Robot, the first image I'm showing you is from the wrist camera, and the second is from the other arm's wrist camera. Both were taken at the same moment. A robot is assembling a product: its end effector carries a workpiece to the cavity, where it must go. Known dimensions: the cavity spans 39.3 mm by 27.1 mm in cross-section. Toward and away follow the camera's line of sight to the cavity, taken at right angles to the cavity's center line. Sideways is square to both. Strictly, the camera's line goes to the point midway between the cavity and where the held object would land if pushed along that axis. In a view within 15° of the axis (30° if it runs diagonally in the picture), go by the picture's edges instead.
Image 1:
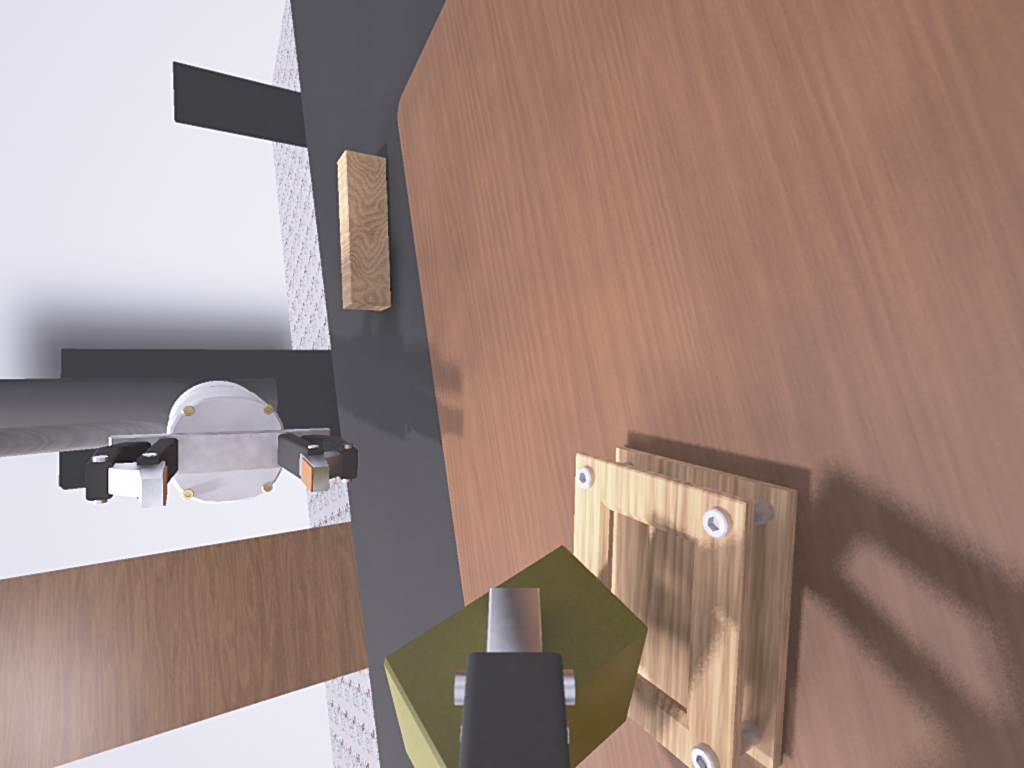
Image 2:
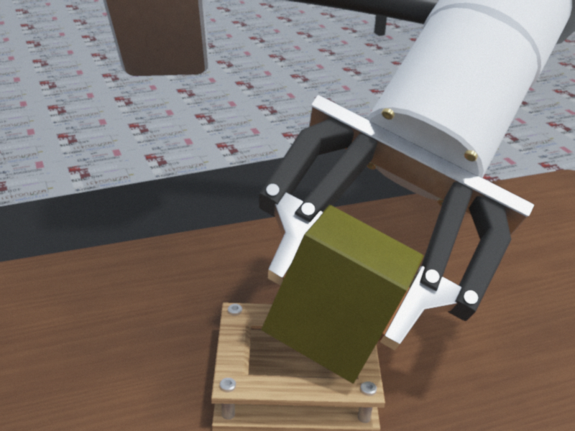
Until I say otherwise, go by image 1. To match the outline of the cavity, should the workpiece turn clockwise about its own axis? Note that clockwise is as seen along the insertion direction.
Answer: no
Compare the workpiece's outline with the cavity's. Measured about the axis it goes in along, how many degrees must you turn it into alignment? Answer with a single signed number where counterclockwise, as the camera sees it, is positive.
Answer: +24 degrees
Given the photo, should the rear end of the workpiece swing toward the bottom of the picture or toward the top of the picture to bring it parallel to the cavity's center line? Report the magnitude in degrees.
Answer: up, 15°
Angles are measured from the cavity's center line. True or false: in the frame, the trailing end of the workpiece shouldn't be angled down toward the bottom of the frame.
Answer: True
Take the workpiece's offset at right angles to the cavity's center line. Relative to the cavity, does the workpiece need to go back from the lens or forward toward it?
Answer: Forward toward the lens, 8 mm.
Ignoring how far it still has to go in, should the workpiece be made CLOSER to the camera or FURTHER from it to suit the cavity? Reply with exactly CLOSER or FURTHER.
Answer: CLOSER
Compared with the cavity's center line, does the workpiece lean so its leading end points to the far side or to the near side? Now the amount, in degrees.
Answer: near side, 10°
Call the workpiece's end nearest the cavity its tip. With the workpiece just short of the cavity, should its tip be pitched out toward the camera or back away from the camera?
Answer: Back away from the camera
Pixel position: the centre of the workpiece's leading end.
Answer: (596, 632)
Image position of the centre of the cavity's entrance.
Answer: (640, 605)
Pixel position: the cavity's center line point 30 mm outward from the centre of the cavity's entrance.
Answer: (537, 641)
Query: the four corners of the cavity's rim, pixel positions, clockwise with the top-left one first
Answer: (605, 509), (690, 544), (682, 716), (600, 654)
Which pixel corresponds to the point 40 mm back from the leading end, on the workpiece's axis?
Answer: (452, 744)
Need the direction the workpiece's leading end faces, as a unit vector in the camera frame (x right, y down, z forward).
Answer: [0.80, -0.33, 0.50]
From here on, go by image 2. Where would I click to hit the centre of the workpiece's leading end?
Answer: (318, 338)
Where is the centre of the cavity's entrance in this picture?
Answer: (299, 347)
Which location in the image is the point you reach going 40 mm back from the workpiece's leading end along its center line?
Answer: (359, 257)
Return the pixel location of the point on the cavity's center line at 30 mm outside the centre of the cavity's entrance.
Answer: (303, 288)
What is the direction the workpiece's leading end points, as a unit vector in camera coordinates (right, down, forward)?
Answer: [-0.34, 0.80, 0.50]
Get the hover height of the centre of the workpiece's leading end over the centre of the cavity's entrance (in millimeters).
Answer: 10 mm
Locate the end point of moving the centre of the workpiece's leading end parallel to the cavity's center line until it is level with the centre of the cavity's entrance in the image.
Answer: (316, 357)
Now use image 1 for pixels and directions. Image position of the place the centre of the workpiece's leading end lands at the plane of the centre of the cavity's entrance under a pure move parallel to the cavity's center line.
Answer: (626, 621)
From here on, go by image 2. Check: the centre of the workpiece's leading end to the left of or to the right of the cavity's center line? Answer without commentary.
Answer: right
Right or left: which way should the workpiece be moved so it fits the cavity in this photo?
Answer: left
